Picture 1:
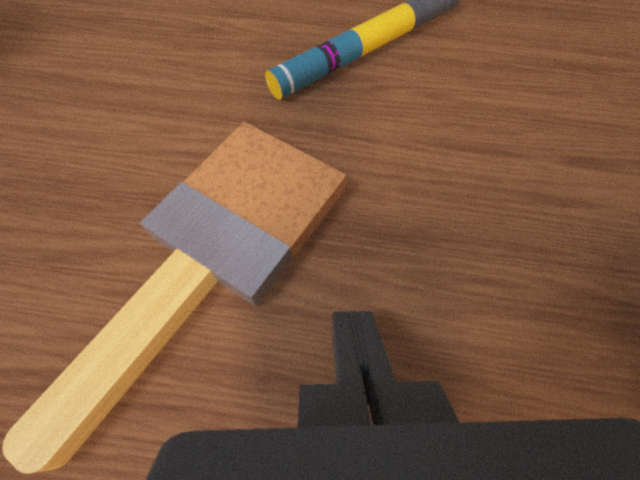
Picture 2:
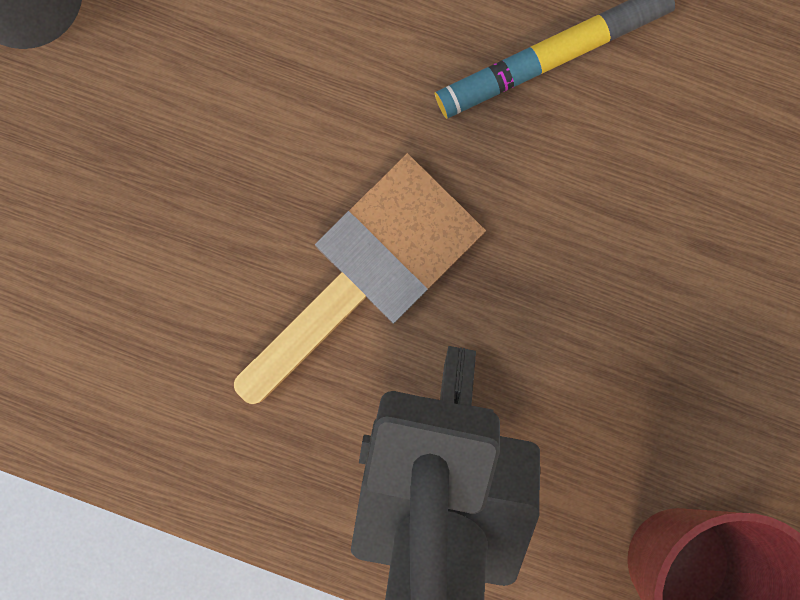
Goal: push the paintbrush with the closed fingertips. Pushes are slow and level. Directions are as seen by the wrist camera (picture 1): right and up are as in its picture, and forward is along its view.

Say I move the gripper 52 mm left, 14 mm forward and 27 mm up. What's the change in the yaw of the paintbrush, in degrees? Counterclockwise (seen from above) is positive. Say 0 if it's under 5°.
0

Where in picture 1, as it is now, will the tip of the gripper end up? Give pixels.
(226, 255)
